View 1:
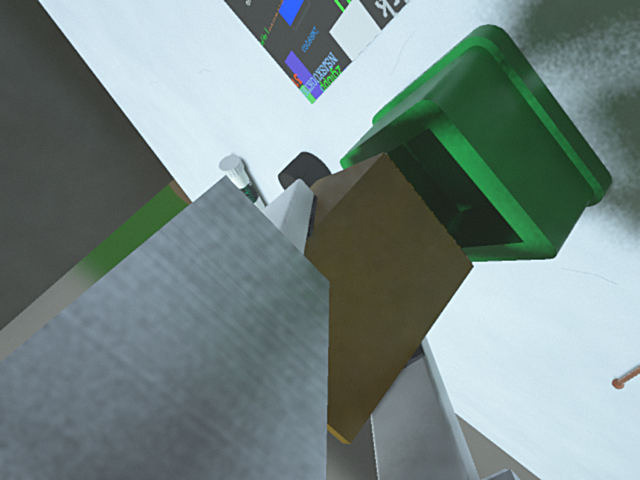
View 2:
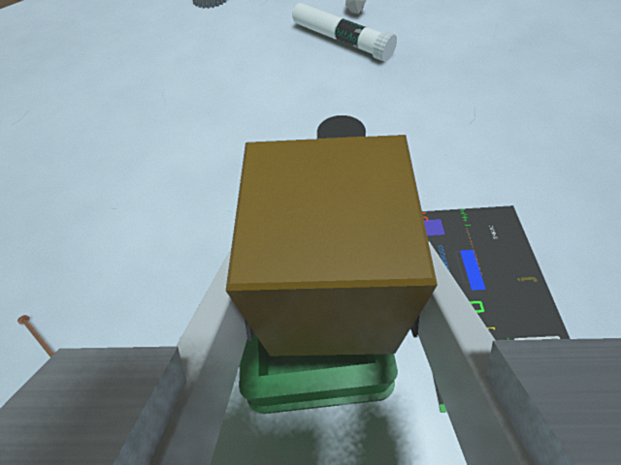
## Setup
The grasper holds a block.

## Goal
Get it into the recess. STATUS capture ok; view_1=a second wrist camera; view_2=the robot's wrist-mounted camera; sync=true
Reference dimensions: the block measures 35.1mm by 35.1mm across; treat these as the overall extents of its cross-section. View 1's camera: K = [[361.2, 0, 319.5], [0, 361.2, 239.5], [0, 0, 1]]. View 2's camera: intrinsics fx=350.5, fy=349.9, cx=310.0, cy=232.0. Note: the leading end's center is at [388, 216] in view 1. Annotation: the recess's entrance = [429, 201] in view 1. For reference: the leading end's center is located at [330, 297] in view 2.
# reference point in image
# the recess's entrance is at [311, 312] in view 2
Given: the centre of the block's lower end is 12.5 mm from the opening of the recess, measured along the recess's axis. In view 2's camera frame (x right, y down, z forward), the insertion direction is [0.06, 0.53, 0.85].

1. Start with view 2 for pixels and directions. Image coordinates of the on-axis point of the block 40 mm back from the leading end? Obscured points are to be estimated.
[327, 227]

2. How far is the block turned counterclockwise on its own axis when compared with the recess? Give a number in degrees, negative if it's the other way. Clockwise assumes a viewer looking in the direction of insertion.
-5

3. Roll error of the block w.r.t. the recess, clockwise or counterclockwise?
Clockwise

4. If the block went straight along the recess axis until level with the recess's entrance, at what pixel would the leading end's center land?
[330, 310]

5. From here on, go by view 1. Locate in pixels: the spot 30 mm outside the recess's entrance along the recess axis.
[365, 281]

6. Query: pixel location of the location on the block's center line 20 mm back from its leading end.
[342, 271]

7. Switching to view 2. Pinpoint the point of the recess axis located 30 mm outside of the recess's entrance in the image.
[305, 275]

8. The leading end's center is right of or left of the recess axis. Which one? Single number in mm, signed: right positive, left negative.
+6.5

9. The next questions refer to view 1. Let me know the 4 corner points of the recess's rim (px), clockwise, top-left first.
[357, 171], [429, 128], [524, 242], [429, 250]

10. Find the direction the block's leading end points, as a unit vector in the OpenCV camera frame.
[0.64, -0.71, 0.30]

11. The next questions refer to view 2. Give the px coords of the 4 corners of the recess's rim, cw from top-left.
[257, 270], [356, 259], [376, 363], [258, 376]

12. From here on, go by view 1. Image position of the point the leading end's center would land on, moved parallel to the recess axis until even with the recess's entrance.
[414, 185]

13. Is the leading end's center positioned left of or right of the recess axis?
Left

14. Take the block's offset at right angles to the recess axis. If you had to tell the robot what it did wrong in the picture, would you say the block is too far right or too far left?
I'd say it's too far left.
